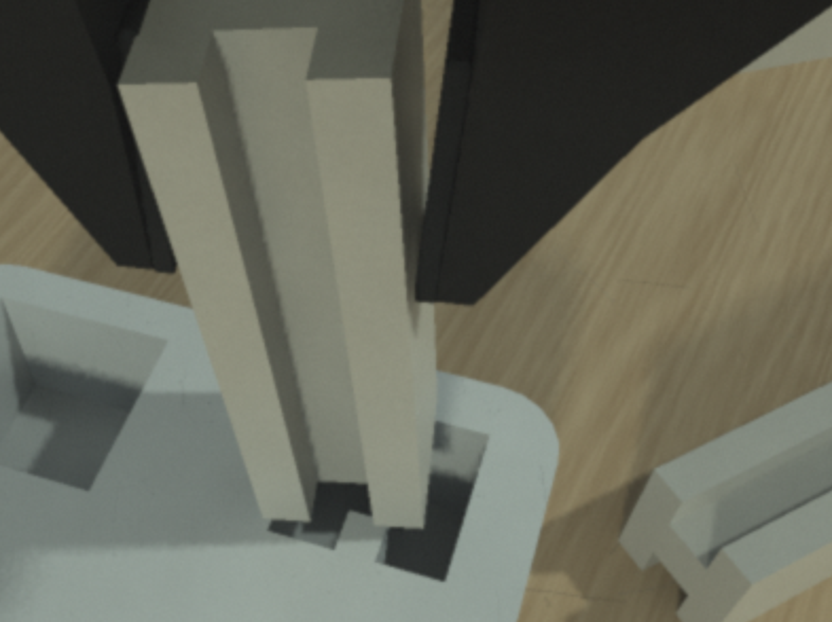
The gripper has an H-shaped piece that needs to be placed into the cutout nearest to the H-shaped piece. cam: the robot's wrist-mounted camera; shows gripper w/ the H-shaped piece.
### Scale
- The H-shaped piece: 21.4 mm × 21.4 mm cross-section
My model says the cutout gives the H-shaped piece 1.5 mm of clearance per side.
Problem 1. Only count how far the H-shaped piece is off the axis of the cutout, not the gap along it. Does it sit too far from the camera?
Yes.
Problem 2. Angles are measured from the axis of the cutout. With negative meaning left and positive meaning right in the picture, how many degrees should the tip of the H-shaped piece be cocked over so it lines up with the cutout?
-7°
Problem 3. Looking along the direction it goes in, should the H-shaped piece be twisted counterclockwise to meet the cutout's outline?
No.
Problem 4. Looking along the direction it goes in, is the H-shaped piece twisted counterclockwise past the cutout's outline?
Yes.
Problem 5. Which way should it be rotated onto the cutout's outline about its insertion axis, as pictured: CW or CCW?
CW
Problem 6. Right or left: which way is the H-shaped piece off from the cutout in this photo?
It's off to the left.
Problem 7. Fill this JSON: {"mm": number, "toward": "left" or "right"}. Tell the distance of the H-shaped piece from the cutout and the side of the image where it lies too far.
{"mm": 4.2, "toward": "left"}
